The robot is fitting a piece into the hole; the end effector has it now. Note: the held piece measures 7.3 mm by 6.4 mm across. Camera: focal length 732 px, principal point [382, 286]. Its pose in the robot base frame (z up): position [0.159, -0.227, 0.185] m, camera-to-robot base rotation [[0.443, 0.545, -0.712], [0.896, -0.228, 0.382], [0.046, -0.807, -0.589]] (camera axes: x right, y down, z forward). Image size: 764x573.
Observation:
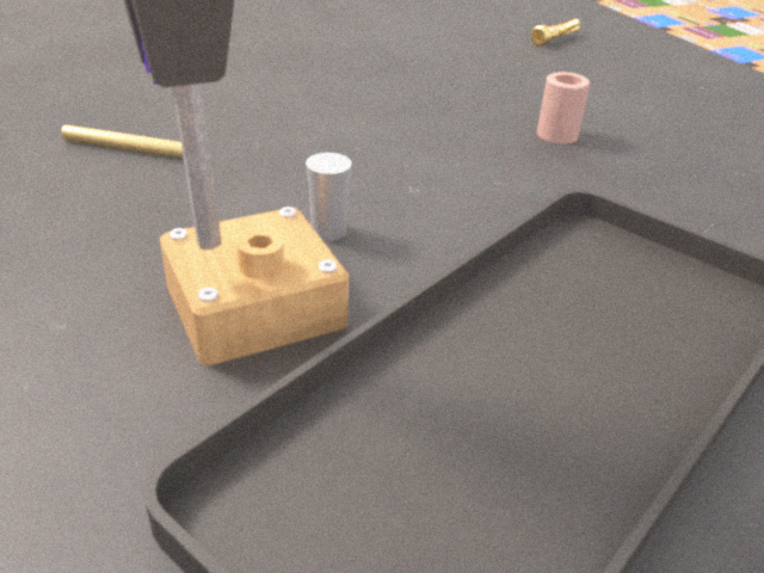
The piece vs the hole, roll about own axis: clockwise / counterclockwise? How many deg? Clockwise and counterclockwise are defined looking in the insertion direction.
0 degrees

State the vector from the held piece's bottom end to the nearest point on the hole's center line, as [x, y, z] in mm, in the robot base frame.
[0.7, 14.7, 0.0]

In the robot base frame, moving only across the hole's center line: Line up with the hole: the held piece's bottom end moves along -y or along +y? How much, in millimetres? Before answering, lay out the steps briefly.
Move right ≈ 14.4 mm, along [0.25, 0.97, 0.00]
Move farther from the camera ≈ 3.1 mm, along [-0.97, 0.25, 0.00]
y: 14.4 × 0.97 + 3.1 × 0.25 = 14.7 mm
Final answer: 14.7 mm +y

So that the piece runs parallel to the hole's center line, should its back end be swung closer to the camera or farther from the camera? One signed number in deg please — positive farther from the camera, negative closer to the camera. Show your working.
Tip at [209, 244]
30 mm back along its center line: [195, 148]
If it were straight, that would be at [199, 148]
The difference has a component of 0.3 px closer to the camera
At about 1.67 px/mm, that's 0.3 / 1.67 = 0.2 mm
Its back end leans asin(0.2 / 30) = 0° that way
Final answer: 0

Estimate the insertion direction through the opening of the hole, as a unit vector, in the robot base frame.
[0.00, 0.00, -1.00]

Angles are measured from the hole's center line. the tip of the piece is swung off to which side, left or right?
right

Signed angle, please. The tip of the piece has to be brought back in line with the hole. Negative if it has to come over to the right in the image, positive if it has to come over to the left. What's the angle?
2°

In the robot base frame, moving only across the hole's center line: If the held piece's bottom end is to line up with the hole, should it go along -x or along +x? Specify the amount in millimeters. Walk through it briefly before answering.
Move right ≈ 14.4 mm, along [0.25, 0.97, 0.00]
Move farther from the camera ≈ 3.1 mm, along [-0.97, 0.25, 0.00]
x: 14.4 × 0.25 + 3.1 × -0.97 = 0.6 mm
Final answer: 0.6 mm +x

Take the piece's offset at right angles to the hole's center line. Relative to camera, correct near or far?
Far
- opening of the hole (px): [260, 241]
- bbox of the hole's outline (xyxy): [247, 234, 273, 248]
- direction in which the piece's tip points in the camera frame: [-0.02, 0.80, 0.60]
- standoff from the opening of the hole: 2.1 mm
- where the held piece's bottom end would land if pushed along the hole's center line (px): [210, 250]
